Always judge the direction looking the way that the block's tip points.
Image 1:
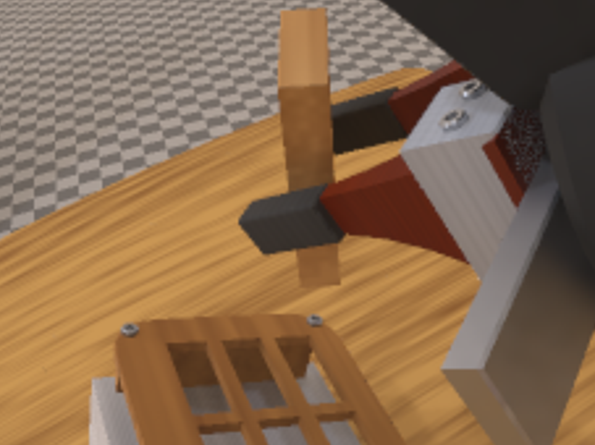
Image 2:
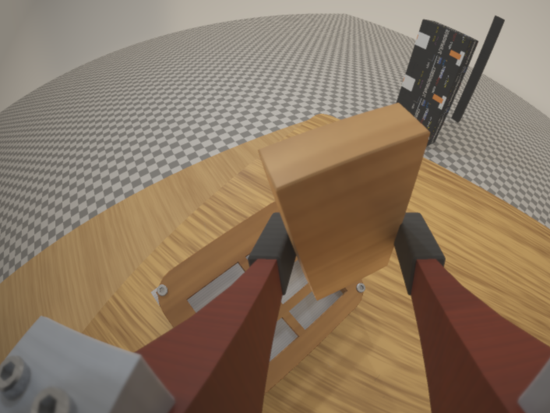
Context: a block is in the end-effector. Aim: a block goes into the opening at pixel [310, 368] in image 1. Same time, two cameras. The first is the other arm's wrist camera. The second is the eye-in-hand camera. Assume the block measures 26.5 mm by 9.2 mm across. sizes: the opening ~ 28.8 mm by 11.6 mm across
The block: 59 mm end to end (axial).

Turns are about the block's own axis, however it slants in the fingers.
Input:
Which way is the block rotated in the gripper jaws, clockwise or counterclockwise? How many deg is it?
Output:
counterclockwise, 28°
